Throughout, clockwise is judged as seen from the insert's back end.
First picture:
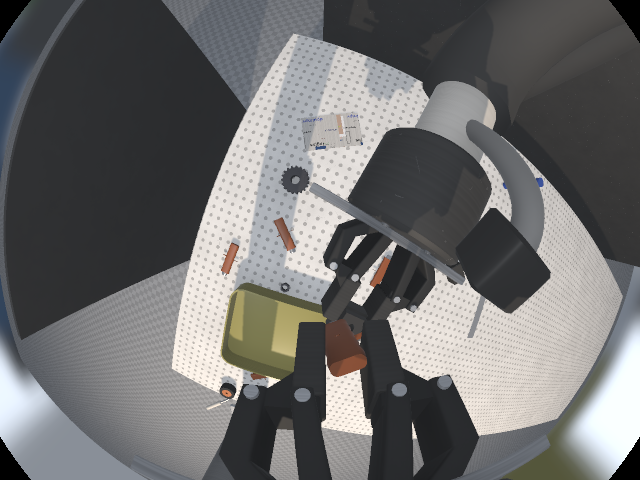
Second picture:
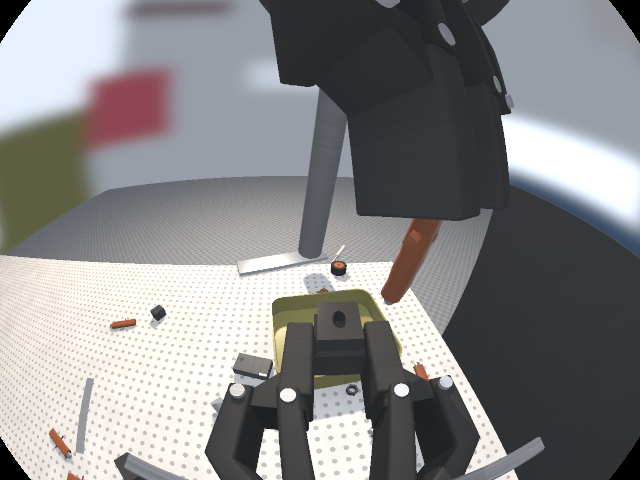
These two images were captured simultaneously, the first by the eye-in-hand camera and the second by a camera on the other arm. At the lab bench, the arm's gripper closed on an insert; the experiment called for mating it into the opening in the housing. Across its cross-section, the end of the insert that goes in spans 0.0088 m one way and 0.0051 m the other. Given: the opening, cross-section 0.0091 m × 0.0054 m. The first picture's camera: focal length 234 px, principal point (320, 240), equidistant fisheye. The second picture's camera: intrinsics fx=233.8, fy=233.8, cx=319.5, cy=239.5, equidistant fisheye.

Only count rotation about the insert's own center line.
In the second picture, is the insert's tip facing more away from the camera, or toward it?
away
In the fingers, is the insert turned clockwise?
no
